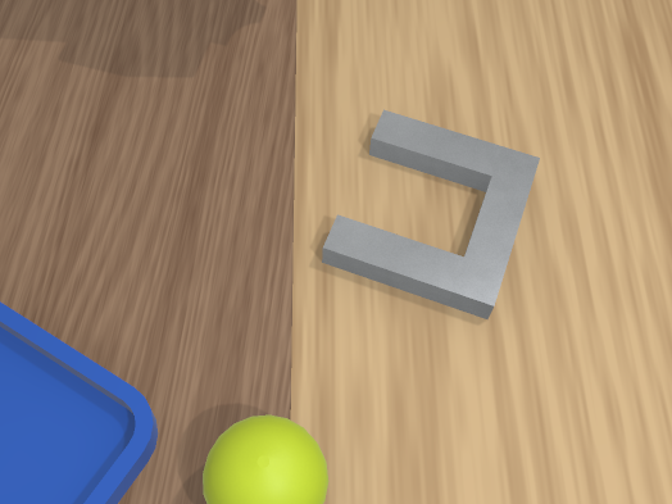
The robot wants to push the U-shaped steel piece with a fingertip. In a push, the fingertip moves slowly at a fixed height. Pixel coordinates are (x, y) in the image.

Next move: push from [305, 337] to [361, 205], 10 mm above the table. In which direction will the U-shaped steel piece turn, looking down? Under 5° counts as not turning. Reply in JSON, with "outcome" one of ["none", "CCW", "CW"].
{"outcome": "CW"}
